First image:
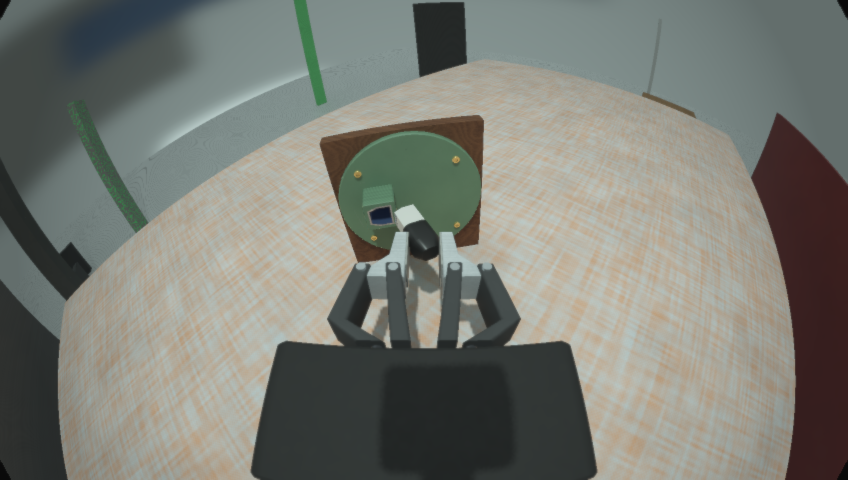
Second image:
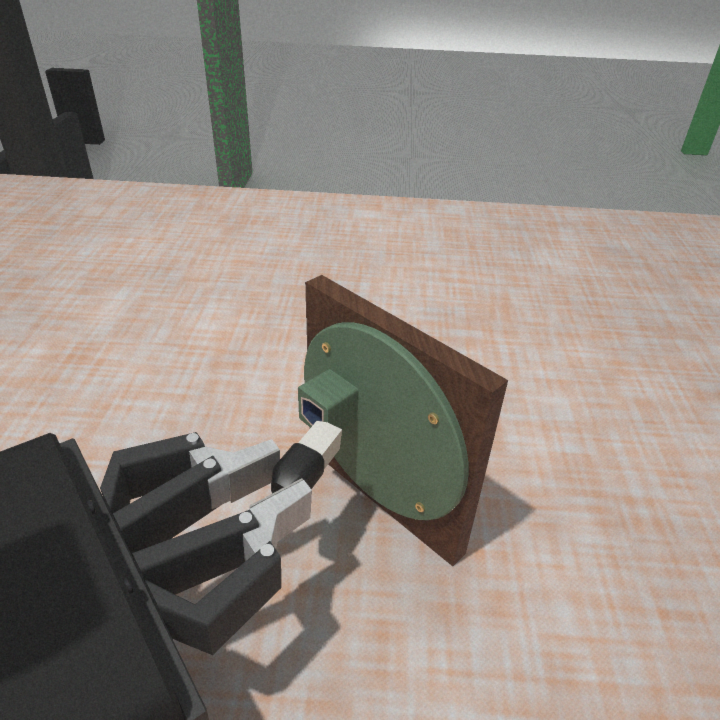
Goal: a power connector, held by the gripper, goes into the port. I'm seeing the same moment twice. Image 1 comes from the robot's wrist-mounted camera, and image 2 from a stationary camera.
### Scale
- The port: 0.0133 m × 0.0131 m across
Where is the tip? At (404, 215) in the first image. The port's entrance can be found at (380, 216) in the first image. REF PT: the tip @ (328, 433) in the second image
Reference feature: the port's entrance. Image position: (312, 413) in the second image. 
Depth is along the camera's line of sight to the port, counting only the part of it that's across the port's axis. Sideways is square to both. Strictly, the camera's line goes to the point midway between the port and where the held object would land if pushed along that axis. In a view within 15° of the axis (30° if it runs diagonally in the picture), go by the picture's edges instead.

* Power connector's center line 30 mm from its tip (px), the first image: (425, 245)
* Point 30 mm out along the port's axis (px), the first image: (382, 250)
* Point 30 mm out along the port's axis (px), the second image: (258, 447)
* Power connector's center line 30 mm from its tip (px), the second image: (290, 480)
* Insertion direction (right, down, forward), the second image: [0.71, -0.42, 0.57]
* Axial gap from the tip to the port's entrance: 3.2 mm
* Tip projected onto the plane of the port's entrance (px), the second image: (334, 429)
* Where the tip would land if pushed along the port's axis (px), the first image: (403, 211)
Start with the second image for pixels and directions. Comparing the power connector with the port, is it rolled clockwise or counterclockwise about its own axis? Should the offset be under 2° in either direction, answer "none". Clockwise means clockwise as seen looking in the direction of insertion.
Clockwise
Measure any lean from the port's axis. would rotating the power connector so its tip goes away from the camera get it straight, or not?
no
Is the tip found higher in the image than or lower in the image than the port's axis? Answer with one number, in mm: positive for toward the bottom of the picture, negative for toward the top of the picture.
11.0
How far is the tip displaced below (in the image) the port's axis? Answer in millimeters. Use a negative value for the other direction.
11.0
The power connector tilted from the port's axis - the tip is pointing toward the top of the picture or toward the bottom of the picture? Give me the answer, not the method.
Up
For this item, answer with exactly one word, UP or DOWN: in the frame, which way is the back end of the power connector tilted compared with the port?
DOWN
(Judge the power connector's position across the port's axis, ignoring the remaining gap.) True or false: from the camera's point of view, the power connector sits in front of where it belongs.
True
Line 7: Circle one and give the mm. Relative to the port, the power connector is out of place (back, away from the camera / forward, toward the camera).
Forward, toward the camera, 9.4 mm
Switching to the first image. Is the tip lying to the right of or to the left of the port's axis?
Right
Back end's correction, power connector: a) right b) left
b
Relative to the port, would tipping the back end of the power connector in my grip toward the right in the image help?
No
